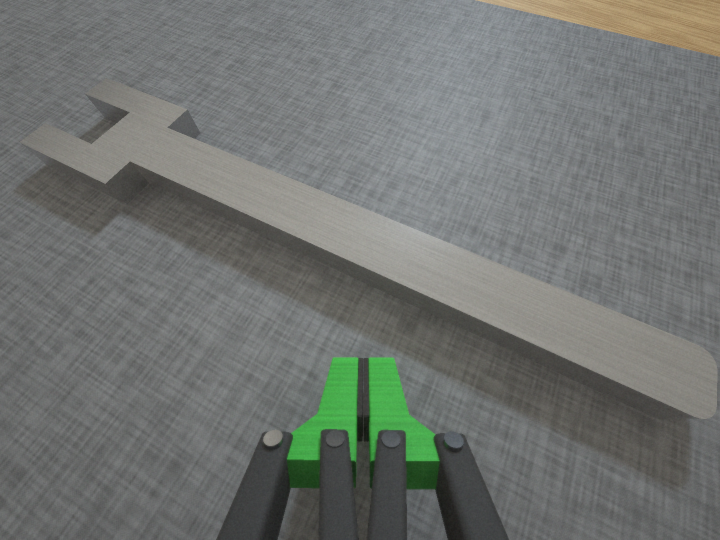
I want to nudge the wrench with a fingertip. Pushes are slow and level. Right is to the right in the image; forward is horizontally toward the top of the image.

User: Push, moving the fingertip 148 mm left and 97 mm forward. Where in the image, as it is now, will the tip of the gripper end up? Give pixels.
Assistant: (61, 165)

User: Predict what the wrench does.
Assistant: It slides along with almost no turn.
